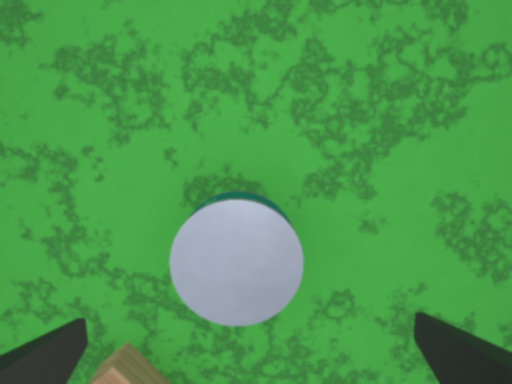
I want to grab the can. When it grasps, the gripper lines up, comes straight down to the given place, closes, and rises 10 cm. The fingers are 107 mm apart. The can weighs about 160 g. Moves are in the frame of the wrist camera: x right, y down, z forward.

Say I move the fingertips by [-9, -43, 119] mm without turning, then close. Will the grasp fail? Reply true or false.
true

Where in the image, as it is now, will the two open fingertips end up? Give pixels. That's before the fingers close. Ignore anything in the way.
[164, 194] and [317, 193]
